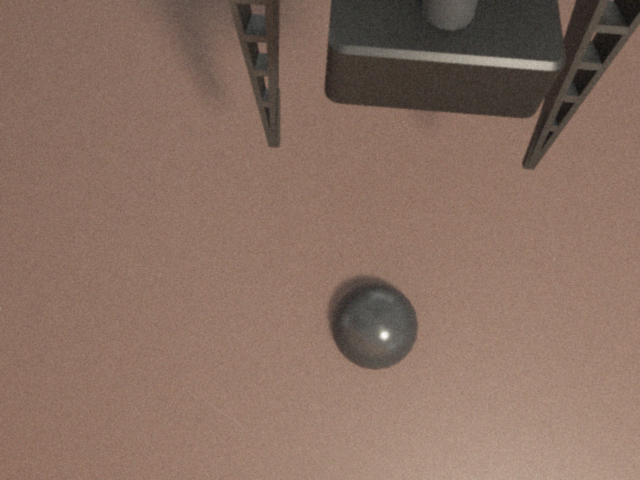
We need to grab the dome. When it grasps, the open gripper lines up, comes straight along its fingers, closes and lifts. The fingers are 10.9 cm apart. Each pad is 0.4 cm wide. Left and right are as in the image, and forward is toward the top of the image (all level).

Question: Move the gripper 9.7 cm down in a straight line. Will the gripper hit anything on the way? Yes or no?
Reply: Yes
